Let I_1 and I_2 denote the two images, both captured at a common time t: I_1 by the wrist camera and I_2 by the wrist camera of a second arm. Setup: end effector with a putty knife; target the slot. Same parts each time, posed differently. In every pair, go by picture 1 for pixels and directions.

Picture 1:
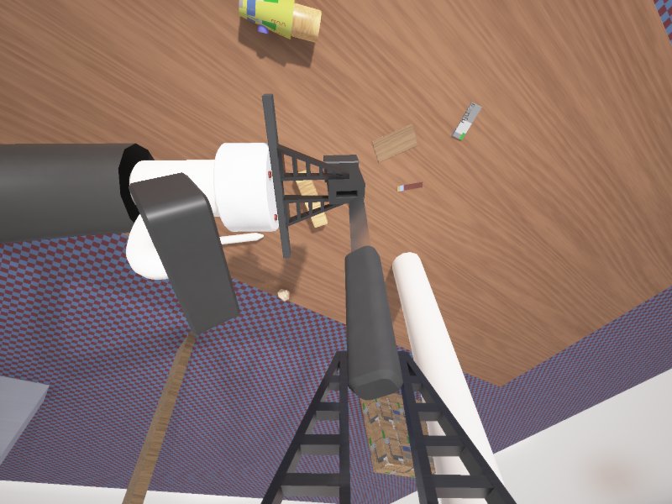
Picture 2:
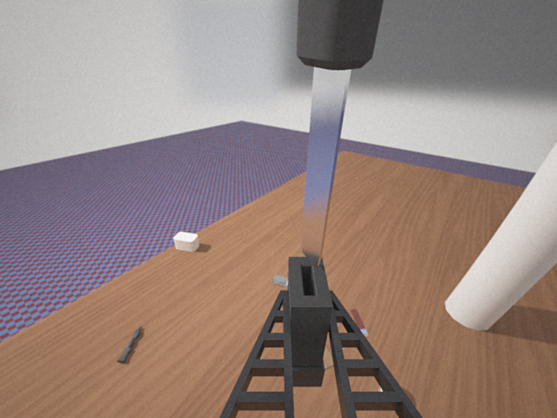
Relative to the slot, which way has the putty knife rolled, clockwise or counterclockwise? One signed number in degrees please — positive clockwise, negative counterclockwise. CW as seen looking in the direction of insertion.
-32
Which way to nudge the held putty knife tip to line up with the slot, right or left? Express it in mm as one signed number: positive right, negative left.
-5.6
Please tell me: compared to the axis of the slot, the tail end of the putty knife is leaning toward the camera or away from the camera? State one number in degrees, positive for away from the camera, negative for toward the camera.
-1
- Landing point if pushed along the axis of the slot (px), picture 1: (355, 195)
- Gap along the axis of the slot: 5.2 mm

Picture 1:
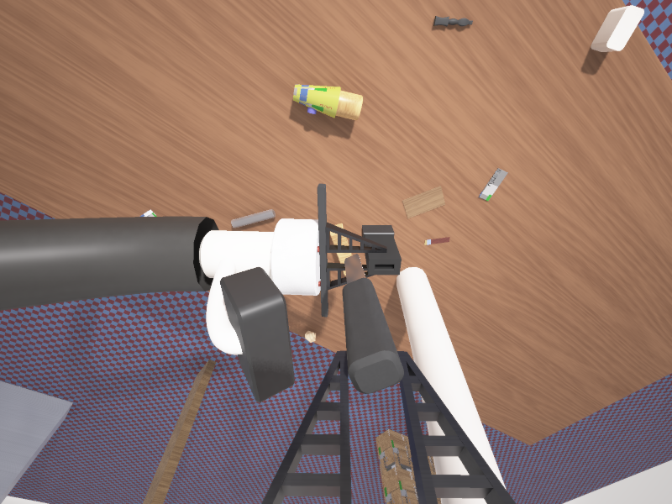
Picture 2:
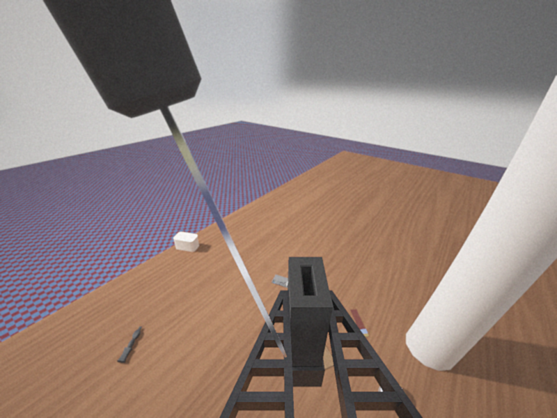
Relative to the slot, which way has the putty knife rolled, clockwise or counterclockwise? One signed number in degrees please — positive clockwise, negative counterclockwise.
-23
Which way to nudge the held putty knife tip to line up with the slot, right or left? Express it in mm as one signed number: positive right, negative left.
25.3
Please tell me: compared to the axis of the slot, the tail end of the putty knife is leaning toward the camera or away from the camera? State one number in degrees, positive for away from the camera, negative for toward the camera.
-15
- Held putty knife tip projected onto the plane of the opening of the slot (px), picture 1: (351, 254)
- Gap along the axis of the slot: 2.9 mm

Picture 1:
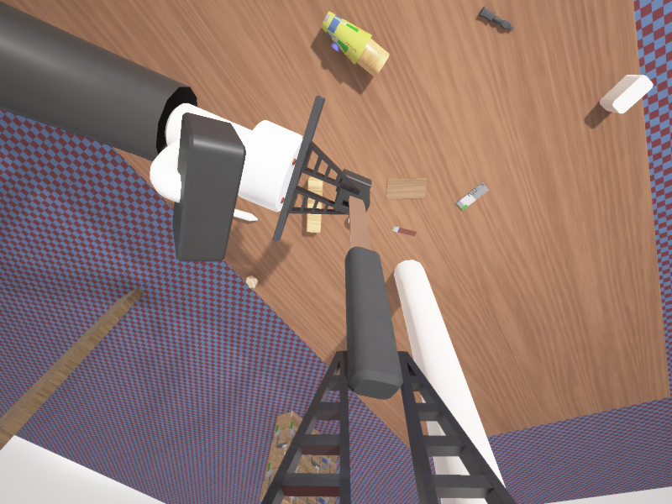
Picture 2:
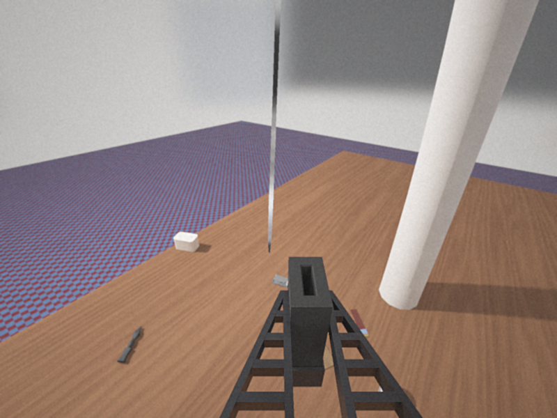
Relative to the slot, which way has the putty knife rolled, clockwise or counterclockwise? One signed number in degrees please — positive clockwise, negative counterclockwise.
-1
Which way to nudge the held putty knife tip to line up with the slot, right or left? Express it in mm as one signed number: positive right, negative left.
-3.0
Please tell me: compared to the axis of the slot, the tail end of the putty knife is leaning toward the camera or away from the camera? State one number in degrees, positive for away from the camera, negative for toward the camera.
4
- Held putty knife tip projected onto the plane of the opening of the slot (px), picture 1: (356, 188)
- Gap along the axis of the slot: 20.8 mm

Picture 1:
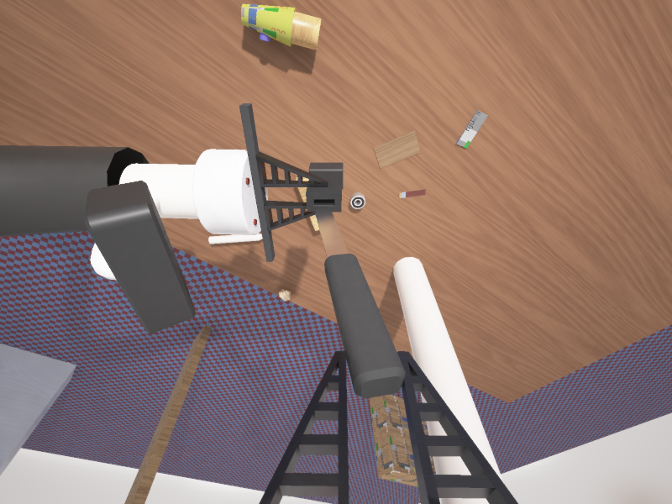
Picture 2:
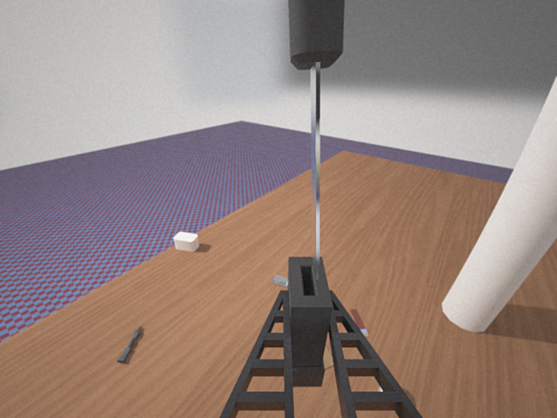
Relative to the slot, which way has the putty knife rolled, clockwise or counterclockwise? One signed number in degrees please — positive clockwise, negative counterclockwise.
0
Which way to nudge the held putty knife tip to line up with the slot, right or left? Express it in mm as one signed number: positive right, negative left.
0.8
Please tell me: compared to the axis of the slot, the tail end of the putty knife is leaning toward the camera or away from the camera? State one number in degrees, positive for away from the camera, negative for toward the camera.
-5
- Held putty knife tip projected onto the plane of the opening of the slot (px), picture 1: (322, 205)
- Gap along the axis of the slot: 5.8 mm

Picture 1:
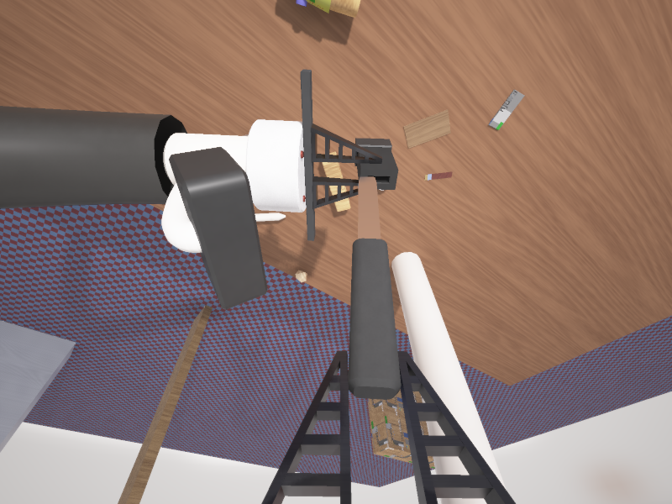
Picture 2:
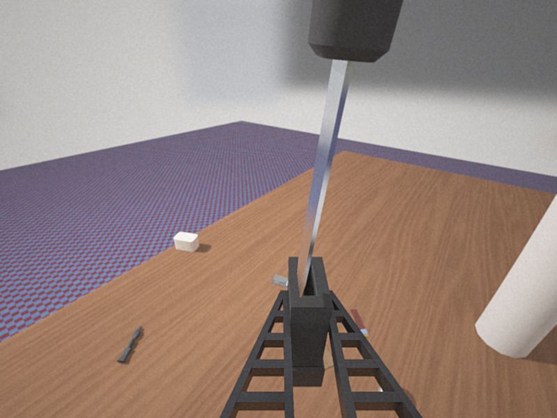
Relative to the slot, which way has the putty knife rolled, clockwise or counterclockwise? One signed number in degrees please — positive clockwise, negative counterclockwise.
-2
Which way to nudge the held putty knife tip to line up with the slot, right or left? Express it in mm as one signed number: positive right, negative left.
7.3
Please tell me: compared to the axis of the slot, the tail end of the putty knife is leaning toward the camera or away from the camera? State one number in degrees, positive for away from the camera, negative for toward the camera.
3
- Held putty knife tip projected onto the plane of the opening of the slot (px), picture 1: (366, 173)
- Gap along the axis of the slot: 7.1 mm
